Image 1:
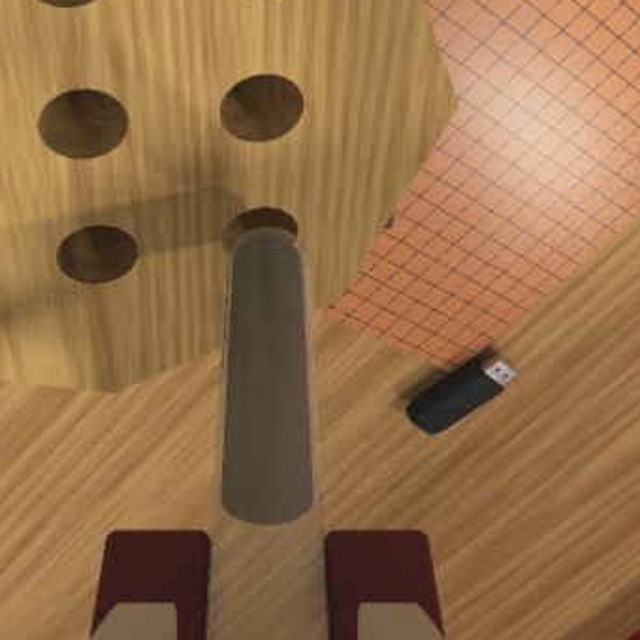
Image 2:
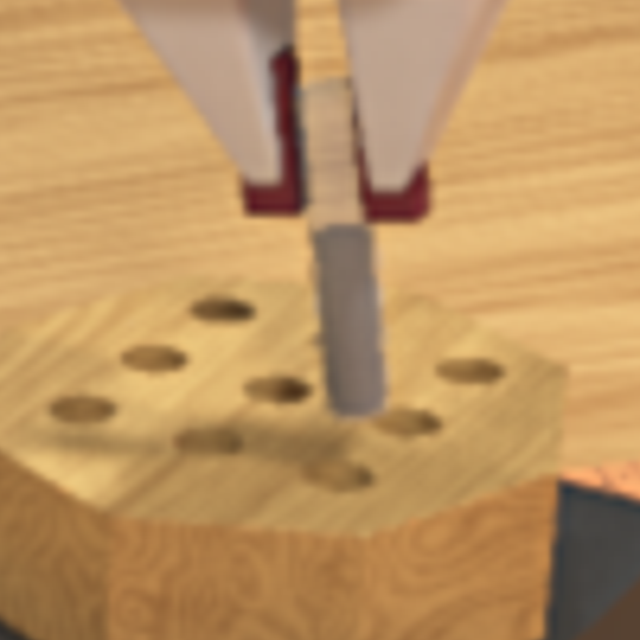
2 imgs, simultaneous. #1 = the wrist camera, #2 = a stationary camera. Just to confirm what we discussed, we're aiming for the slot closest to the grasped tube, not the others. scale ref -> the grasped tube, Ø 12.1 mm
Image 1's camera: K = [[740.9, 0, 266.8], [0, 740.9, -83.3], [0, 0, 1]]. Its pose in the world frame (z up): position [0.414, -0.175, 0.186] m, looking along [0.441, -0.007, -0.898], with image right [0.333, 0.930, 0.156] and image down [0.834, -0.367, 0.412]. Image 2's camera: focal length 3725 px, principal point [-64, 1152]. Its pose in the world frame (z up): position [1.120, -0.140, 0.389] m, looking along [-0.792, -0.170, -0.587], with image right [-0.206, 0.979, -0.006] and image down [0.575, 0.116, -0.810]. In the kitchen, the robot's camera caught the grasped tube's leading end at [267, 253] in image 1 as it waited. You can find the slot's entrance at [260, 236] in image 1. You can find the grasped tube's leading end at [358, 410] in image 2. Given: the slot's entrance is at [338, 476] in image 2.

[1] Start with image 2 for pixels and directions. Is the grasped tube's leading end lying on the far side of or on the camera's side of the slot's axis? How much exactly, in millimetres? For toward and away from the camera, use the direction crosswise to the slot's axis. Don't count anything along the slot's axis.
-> 6.6 mm to the far side

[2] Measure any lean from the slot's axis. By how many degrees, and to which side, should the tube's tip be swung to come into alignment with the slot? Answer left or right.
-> 8 degrees, left

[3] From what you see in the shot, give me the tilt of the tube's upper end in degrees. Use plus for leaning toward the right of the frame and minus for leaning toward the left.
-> -8°

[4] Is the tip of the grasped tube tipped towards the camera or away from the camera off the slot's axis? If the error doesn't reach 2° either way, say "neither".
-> towards

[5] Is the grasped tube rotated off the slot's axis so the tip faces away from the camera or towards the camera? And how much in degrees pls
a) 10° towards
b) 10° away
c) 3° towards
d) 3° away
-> c

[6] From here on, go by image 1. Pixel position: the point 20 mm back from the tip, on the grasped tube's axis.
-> [267, 385]

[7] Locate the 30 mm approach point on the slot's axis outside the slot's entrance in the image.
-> [294, 421]

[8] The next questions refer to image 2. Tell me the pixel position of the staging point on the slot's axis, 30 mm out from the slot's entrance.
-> [348, 317]

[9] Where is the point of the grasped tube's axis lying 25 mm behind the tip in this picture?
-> [346, 274]

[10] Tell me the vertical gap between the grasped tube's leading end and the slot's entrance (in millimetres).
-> 9.7

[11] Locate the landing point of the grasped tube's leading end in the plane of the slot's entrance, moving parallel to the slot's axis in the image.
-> [354, 460]

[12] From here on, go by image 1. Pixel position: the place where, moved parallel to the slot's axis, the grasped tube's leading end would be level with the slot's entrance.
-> [257, 204]

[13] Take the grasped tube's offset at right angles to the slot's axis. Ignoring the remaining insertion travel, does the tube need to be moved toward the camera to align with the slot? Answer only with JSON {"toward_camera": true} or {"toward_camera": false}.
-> {"toward_camera": false}

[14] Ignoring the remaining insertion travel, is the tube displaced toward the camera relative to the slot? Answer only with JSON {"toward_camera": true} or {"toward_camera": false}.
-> {"toward_camera": true}
